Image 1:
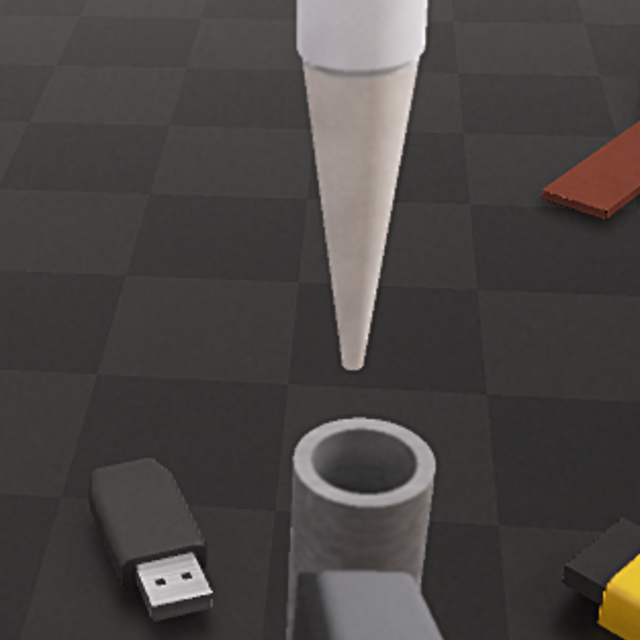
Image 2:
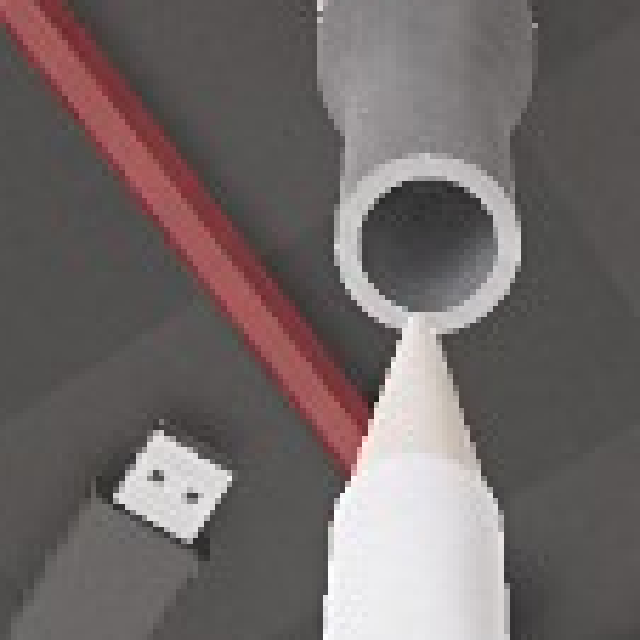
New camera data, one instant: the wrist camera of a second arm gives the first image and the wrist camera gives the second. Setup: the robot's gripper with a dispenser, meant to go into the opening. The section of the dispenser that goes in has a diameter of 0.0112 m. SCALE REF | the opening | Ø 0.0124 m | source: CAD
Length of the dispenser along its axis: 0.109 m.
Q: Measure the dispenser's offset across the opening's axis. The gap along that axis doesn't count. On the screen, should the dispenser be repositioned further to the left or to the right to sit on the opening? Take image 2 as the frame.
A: It should be repositioned further to the right.

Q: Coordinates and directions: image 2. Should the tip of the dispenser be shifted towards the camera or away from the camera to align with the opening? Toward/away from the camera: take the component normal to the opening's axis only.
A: towards

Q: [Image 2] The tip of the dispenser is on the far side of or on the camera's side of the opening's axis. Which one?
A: far side

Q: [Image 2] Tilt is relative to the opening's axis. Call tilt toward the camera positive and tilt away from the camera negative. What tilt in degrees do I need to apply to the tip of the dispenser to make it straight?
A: -3°

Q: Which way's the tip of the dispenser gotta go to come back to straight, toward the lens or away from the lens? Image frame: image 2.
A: Away
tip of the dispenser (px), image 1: [352, 364]
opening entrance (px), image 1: [364, 460]
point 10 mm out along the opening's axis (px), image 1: [369, 391]
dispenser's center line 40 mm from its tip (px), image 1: [361, 11]
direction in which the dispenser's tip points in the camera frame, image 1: [0.07, 0.79, 0.60]
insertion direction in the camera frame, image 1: [0.04, 0.77, 0.63]
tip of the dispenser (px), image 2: [419, 325]
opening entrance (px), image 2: [428, 246]
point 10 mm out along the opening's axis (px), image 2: [428, 284]
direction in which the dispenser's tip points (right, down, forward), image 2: [0.01, -0.55, 0.84]
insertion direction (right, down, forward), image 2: [0.00, -0.51, 0.86]
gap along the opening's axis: 12.0 mm
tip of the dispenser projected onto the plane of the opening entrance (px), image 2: [419, 278]
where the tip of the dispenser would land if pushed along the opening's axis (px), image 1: [346, 447]
